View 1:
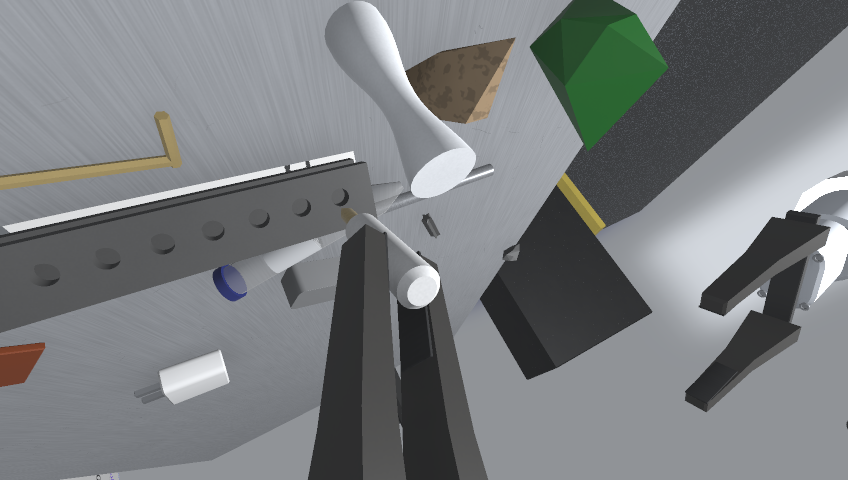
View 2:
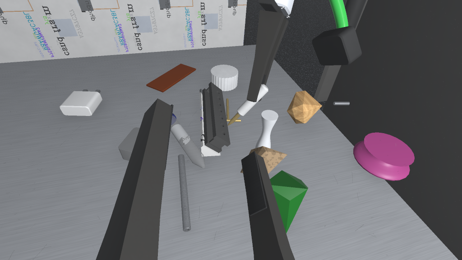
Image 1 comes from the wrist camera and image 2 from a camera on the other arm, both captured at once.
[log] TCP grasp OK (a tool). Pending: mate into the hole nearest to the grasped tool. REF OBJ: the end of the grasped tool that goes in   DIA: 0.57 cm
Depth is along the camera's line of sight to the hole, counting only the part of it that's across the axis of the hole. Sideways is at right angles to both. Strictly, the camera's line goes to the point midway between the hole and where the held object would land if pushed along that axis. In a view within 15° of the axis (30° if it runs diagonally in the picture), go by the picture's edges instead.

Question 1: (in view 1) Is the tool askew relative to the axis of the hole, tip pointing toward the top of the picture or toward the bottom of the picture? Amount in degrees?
up, 6°
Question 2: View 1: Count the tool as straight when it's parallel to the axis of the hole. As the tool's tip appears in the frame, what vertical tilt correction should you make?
Tip tilted down
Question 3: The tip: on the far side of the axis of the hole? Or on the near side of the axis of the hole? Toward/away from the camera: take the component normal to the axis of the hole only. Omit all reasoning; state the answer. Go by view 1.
near side
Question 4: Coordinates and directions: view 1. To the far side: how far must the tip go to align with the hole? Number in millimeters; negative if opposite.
1.2
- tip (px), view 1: [342, 208]
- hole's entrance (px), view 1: [340, 197]
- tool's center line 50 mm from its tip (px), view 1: [387, 255]
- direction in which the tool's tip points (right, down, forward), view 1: [-0.44, -0.34, 0.83]
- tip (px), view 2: [227, 125]
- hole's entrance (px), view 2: [223, 132]
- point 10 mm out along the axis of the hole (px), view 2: [228, 128]
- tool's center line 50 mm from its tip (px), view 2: [252, 100]
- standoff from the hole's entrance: 11.7 mm
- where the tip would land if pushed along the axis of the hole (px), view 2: [221, 130]
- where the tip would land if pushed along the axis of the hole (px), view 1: [333, 203]
